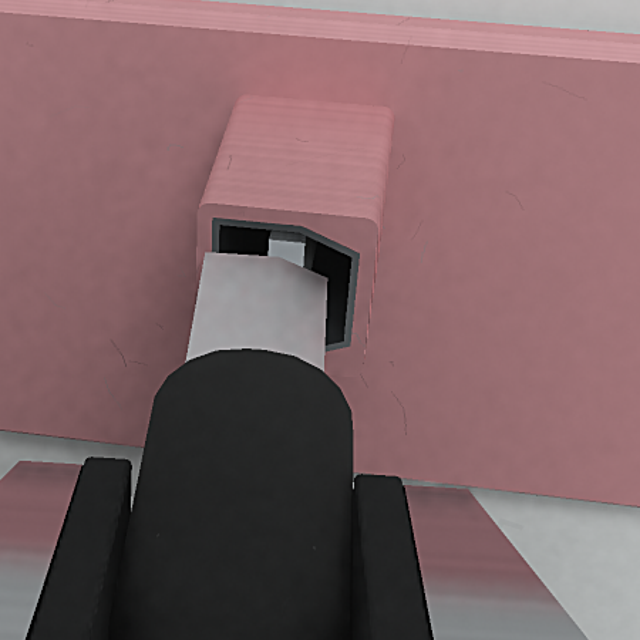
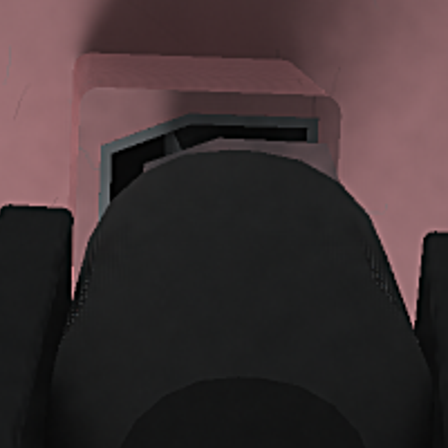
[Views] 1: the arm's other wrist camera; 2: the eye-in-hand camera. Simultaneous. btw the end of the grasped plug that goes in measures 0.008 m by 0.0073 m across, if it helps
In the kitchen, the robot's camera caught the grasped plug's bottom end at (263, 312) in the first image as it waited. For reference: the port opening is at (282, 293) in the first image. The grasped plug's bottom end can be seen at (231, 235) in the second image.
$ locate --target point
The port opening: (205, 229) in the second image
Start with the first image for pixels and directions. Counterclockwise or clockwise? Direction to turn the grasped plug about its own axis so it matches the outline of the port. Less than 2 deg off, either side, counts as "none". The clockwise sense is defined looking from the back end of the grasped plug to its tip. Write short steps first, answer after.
Across its tip, its midline runs from (203, 307) to (323, 316)
Matched to the port, that would run from (203, 308) to (323, 315)
So it's rolled about 0°
Final answer: none
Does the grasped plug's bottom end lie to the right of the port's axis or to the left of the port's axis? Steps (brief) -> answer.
Tip at (263, 312), port at (282, 293)
Gap along the axis ≈ 2.1 mm
Pushed straight in, it lands at (268, 293)
Its miss has a component of 13.8 px left
Scale that way ≈ 16.21 px/mm
Offset = 13.8 / 16.21 = 0.9 mm
Final answer: Left
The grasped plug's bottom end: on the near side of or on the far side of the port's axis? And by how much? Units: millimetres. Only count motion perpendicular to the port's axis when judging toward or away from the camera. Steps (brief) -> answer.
Tip at (263, 312), port at (282, 293)
Gap along the axis ≈ 2.1 mm
Pushed straight in, it lands at (268, 293)
Its miss has a component of 3.8 px to the far side
Scale that way ≈ 13.71 px/mm
Offset = 3.8 / 13.71 = 0.3 mm
Final answer: 0.3 mm to the far side
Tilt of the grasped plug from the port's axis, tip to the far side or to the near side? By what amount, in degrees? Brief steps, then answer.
If it were straight, the grasped plug would be seen about 34° from end-on
It's seen about 32° from end-on
Its back end leans 34 - 32 = 2° to the near side, so its tip points to the far side
Final answer: 2 deg to the far side
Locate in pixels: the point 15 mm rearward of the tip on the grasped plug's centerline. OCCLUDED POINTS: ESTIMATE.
(247, 463)
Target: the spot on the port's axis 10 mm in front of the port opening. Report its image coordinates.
(260, 388)
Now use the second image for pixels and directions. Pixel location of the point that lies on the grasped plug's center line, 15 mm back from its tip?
(234, 323)
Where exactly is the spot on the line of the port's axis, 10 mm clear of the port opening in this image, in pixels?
(225, 275)
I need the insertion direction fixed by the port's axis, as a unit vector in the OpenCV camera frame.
[-0.05, -0.17, 0.98]
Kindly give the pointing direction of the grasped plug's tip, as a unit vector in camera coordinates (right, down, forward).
[0.03, -0.19, 0.98]
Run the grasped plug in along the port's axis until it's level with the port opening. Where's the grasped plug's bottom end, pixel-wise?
(226, 226)
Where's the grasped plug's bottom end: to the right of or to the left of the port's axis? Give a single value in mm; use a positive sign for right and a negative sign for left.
0.9
